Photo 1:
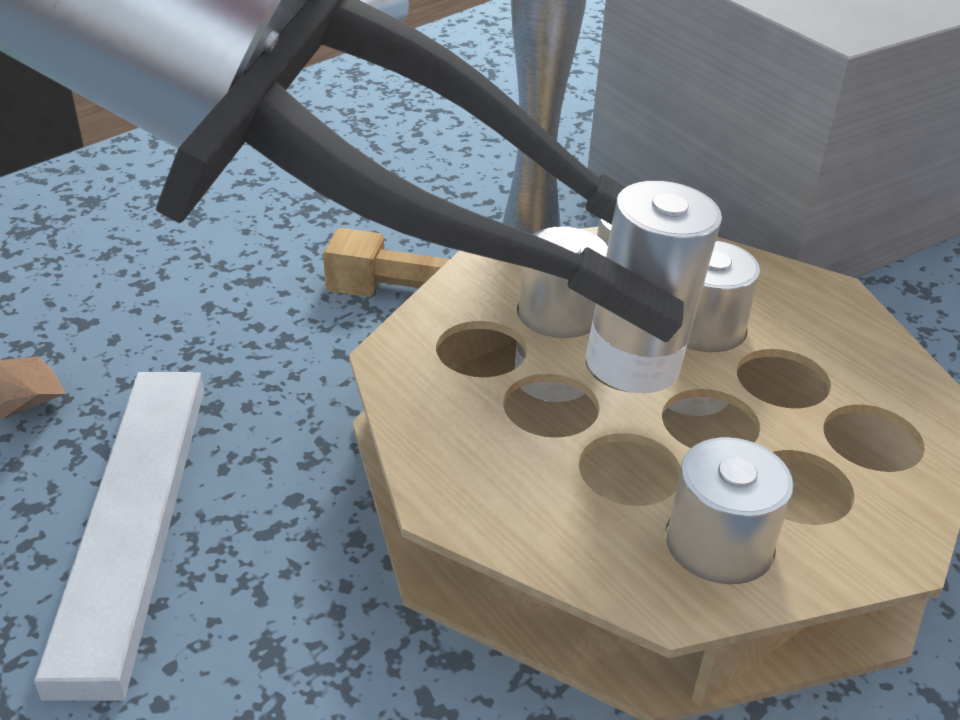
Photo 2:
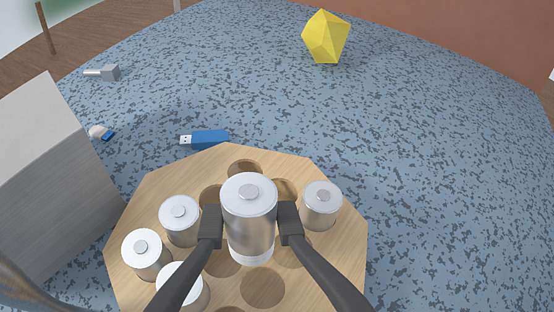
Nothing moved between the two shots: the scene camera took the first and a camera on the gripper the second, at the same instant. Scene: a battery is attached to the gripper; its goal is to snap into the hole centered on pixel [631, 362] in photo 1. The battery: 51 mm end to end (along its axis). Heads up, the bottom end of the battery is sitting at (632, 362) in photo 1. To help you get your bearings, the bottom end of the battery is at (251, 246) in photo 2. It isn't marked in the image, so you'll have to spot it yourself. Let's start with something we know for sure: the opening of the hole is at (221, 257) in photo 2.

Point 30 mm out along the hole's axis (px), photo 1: (644, 279)
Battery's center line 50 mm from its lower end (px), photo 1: (669, 207)
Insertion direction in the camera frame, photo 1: [-0.03, 0.78, 0.63]
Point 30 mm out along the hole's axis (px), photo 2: (215, 236)
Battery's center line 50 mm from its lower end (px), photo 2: (248, 192)
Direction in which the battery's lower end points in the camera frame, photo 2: [-0.05, 0.72, 0.69]
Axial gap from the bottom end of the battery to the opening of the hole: 15.1 mm
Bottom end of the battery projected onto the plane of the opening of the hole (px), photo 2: (252, 256)
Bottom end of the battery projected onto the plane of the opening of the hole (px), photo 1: (626, 404)

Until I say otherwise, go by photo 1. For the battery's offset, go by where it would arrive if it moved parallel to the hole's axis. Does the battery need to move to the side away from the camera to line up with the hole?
Yes

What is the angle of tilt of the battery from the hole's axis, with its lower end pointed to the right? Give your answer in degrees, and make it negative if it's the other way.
-3.4

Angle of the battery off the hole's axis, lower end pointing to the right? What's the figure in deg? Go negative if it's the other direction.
-3.4
